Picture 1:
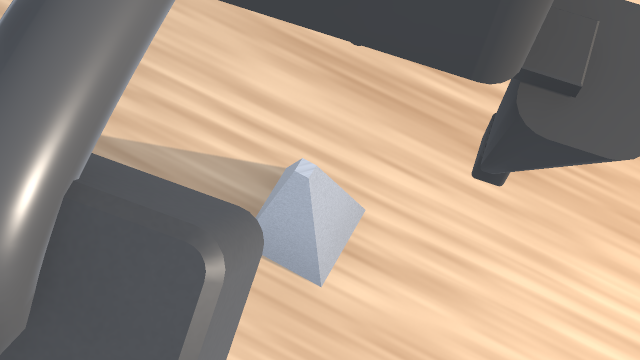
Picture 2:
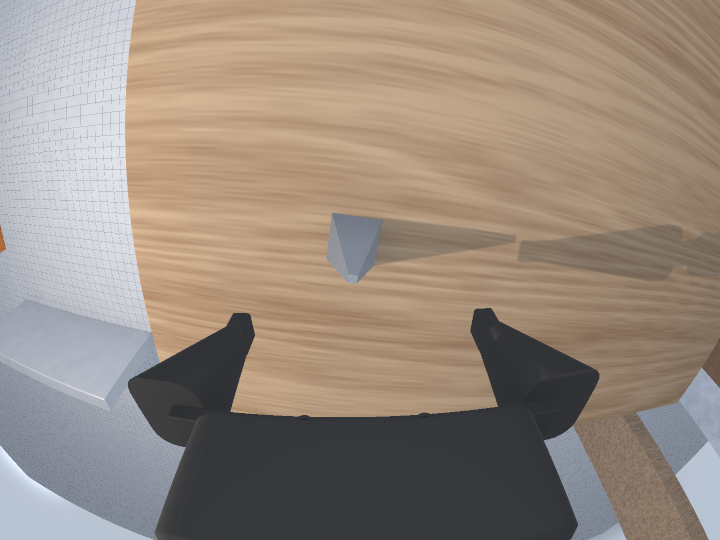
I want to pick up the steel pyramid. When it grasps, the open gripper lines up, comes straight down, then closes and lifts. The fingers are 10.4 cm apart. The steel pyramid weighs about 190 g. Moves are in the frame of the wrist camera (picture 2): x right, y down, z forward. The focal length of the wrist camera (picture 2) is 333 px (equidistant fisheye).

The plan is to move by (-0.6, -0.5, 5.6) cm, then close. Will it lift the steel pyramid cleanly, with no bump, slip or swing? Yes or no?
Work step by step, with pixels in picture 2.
Open fingertips: (270, 303) and (433, 300)
Their height above the table: 3.4 cm
Way in: clear.
Between the pads: nothing. They close 1.4 cm to the side of it.
Answer: No
